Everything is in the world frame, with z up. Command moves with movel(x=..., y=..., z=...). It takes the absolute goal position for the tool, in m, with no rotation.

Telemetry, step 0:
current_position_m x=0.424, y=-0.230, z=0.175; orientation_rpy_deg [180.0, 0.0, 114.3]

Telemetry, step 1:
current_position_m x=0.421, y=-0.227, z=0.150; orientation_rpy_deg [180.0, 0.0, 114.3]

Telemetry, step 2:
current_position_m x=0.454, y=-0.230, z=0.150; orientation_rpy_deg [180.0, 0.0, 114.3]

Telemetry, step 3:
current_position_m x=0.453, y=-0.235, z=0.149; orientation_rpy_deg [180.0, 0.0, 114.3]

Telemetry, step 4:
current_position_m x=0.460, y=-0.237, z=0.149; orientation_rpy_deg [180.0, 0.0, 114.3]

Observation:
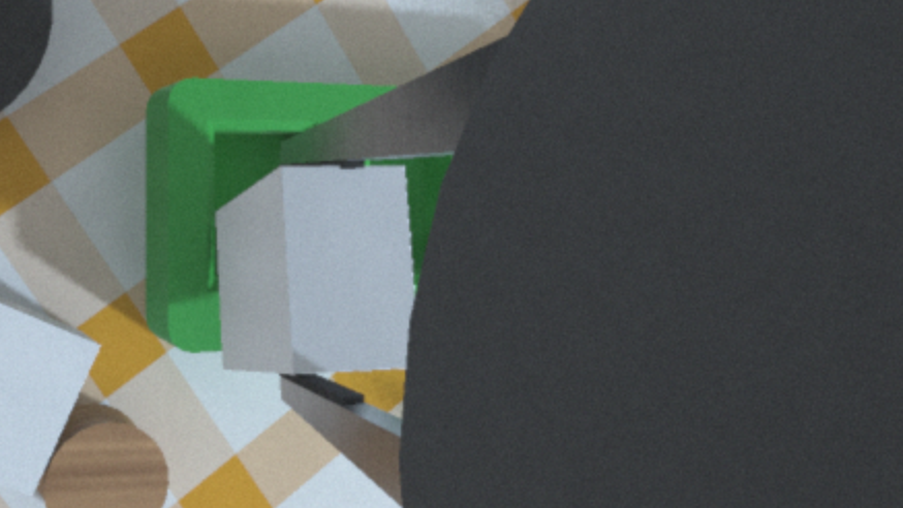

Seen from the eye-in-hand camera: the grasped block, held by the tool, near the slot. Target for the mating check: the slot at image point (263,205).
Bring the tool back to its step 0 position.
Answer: movel(x=0.424, y=-0.230, z=0.175)

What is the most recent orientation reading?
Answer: [180.0, 0.0, 114.3]
